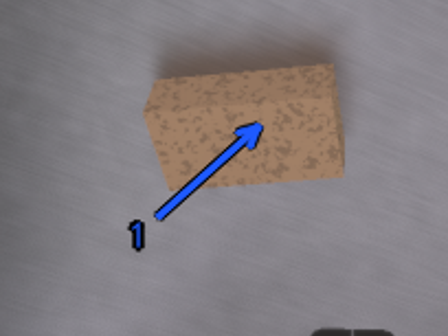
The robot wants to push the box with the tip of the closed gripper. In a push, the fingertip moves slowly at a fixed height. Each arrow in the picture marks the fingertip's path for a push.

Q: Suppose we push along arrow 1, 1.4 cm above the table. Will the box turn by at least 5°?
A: Yes.
